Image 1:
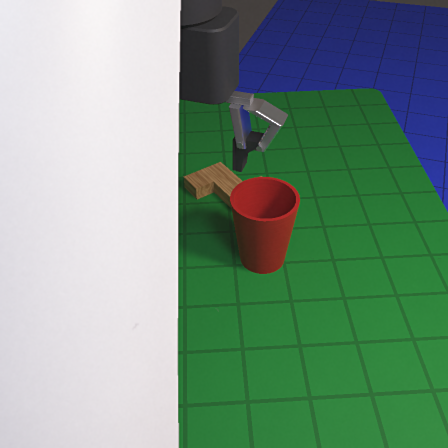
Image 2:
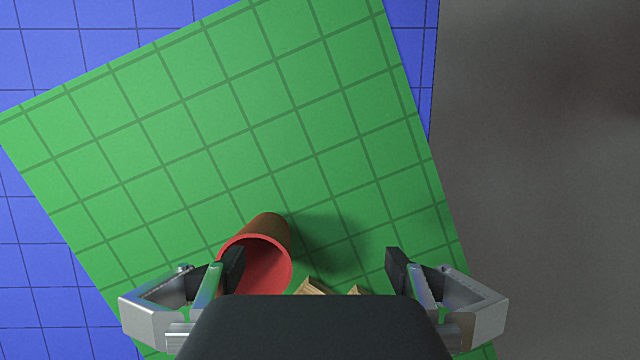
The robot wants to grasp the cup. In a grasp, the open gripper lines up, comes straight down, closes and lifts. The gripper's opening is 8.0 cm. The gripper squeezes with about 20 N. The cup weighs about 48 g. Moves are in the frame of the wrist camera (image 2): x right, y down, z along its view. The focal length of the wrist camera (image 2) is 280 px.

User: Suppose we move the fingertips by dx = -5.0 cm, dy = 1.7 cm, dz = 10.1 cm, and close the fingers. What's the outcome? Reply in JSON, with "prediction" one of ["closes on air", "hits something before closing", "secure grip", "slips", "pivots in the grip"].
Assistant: {"prediction": "secure grip"}

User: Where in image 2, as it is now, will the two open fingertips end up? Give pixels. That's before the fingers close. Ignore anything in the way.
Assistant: [221, 245] and [307, 245]

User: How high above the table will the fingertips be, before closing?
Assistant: 5.3 cm
